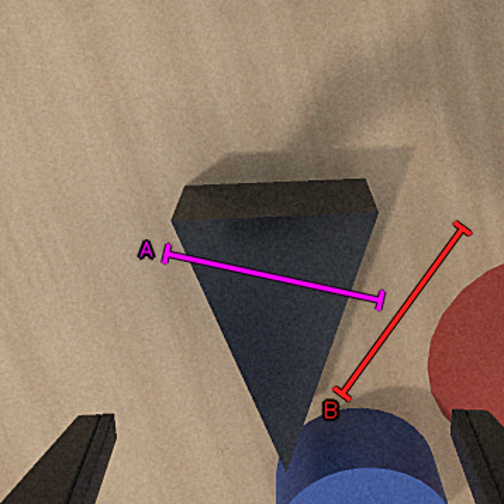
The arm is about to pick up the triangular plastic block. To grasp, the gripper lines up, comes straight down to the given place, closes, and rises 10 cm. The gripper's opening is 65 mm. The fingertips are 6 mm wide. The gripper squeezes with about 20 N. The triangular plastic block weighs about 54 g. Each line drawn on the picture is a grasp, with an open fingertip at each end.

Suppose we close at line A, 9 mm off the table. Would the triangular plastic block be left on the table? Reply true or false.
false
